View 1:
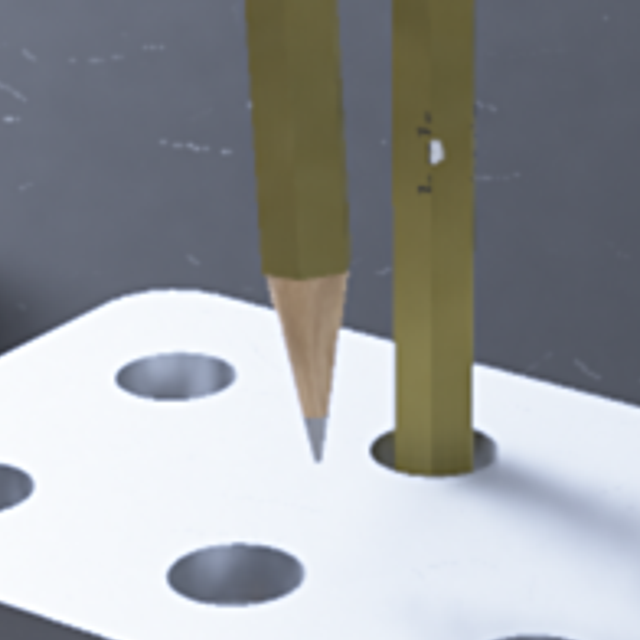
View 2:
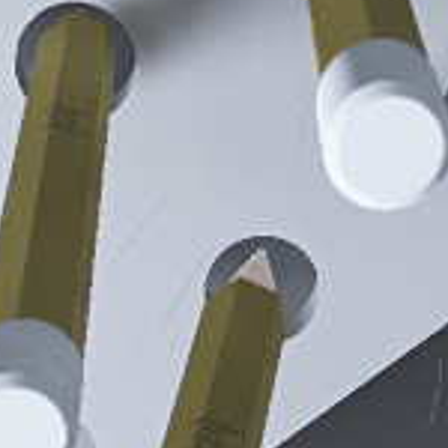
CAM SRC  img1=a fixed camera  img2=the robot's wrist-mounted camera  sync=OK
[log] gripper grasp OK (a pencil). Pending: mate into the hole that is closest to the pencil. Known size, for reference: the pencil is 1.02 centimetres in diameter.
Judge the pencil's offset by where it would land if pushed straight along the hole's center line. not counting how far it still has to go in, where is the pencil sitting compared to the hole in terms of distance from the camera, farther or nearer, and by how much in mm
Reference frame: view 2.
nearer, 9.5 mm

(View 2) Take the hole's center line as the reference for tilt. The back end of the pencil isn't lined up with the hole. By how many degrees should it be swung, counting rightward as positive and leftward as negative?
+7°
